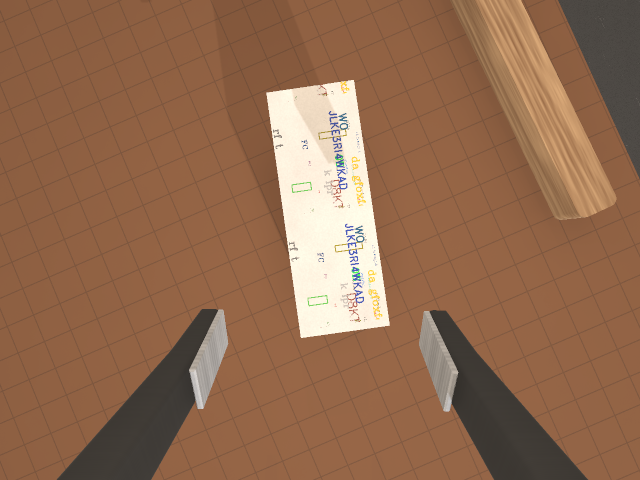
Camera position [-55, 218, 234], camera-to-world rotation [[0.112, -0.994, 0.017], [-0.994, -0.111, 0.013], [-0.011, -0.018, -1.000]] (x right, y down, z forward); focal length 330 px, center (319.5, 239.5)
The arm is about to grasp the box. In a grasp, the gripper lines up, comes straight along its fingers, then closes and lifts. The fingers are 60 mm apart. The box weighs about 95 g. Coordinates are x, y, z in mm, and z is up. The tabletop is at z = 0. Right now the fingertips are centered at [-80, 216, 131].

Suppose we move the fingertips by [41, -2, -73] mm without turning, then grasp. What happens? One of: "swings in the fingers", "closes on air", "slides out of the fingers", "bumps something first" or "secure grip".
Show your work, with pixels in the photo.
Open fingertips: [280, 217] and [392, 218]
Their height above the table: 58 mm
Way in: clear.
The fingers overlap it by 35 mm from their tips.
Width at the pads: 42 mm
Once gripped, the pads press on it about 5° from head-on.
Weight: about 95 g
Center of mass: [326, 216]
The pads can hold that.
Answer: secure grip

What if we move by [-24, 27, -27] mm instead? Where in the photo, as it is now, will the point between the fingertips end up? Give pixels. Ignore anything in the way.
[248, 364]

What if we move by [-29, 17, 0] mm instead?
[258, 413]

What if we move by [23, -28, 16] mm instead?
[439, 265]

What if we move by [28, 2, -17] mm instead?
[327, 236]

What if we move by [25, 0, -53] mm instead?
[328, 246]

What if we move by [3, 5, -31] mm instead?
[312, 298]

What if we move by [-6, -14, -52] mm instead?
[351, 314]

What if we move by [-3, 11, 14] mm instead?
[280, 347]
